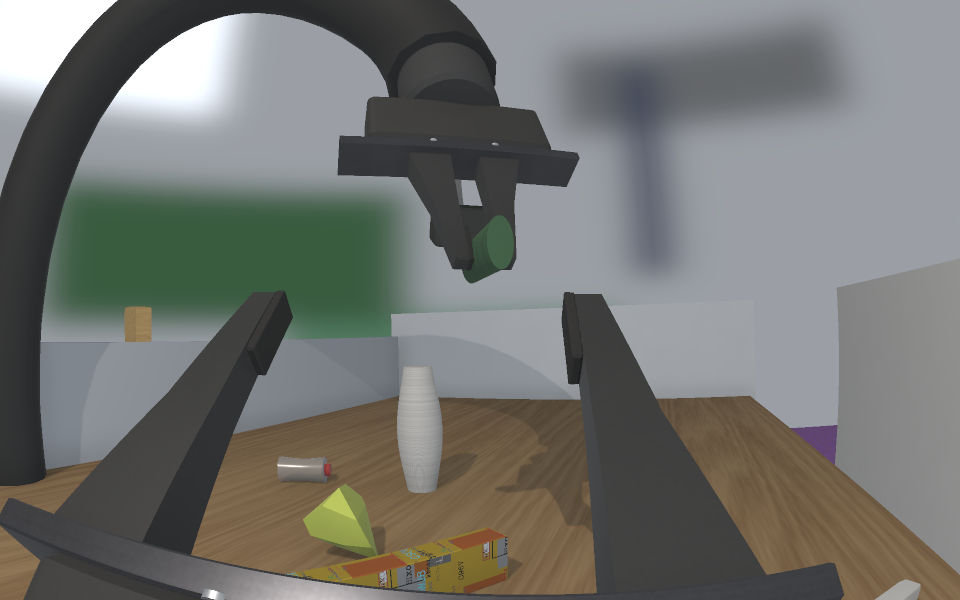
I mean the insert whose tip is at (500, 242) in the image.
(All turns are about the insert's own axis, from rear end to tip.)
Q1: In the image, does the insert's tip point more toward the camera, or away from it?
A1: toward
